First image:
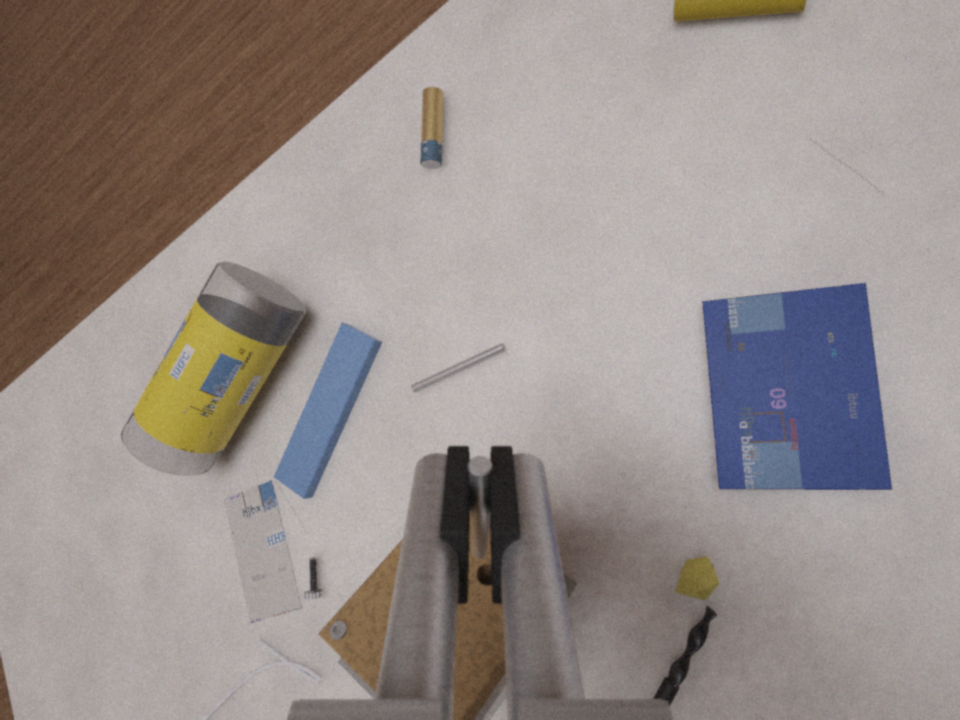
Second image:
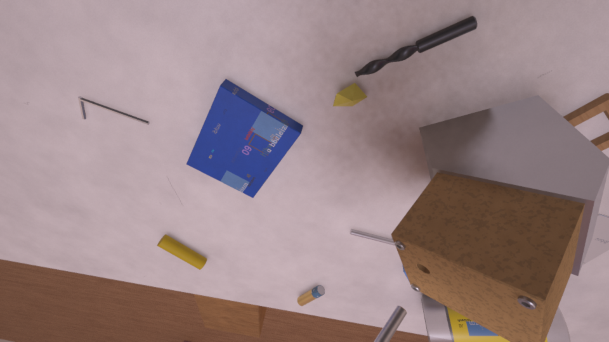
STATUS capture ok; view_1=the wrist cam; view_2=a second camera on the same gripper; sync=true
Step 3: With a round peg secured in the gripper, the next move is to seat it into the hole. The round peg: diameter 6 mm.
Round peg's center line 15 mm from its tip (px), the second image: (387, 332)
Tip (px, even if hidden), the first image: (480, 550)
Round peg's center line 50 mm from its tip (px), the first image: (480, 492)
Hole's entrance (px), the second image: (423, 268)
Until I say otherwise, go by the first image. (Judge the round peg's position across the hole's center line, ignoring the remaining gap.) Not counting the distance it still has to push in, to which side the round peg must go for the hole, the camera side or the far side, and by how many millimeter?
To the camera side, 0.6 mm.
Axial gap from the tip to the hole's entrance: 26.0 mm
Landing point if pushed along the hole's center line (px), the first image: (480, 572)
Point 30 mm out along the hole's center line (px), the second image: (395, 311)
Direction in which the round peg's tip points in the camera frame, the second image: [0.66, -0.64, 0.38]
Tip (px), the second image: (402, 308)
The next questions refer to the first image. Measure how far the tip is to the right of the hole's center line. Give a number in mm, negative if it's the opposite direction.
-2.8
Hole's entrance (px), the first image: (487, 574)
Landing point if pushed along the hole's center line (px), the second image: (425, 272)
